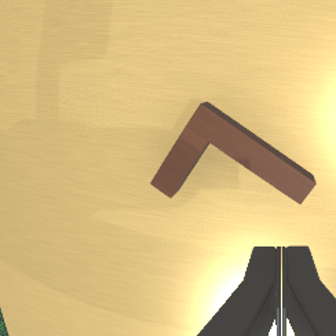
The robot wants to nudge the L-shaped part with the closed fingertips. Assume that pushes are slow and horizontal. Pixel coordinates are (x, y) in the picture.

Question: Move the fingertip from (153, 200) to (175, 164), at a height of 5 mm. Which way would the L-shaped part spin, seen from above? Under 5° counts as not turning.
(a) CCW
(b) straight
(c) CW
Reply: c
